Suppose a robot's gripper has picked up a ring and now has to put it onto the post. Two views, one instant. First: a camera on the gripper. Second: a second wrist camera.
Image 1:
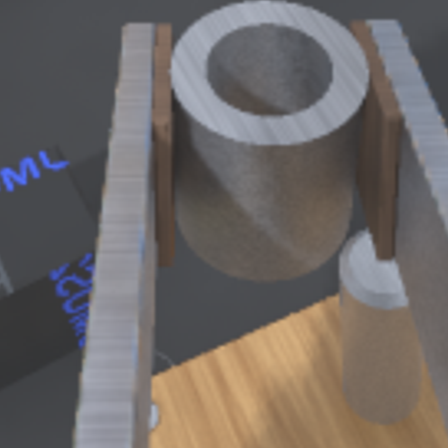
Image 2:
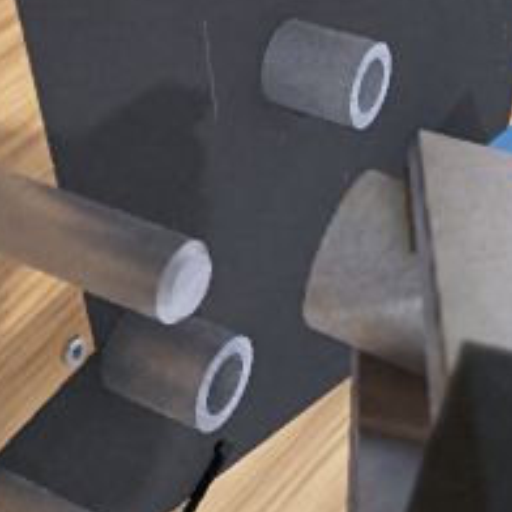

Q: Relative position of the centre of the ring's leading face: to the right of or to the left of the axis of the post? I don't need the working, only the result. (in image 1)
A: Left
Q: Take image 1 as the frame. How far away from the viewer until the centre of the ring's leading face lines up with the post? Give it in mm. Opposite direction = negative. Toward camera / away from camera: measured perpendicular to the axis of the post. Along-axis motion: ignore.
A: 5
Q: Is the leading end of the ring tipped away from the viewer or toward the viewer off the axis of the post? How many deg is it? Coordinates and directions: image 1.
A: Toward, 5 degrees
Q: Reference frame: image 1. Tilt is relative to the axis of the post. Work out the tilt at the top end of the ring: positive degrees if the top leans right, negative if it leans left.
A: +5°
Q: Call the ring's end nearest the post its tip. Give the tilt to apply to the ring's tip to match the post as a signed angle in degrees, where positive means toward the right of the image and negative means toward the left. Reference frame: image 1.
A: +5°
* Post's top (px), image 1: (384, 261)
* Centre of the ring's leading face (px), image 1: (262, 206)
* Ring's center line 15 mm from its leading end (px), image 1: (266, 115)
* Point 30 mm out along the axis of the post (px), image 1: (388, 118)
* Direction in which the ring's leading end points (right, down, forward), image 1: [0.01, 0.75, 0.66]
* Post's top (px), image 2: (191, 285)
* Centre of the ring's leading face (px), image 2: (341, 247)
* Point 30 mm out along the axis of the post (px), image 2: (403, 368)
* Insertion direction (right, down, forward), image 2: [-0.89, -0.28, 0.35]
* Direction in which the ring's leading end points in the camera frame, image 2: [-0.90, -0.35, 0.25]
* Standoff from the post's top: 21 mm
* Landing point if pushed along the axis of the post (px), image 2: (185, 192)
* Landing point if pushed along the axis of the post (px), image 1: (273, 299)
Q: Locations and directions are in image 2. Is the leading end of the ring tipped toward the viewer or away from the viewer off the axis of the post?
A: Toward
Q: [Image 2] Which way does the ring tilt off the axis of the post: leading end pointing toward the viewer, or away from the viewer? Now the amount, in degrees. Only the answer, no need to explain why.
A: Toward, 7 degrees
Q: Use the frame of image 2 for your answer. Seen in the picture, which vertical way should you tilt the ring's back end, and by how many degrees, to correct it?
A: Up, 3°
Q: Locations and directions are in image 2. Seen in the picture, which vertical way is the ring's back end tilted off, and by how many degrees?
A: Down, 3°
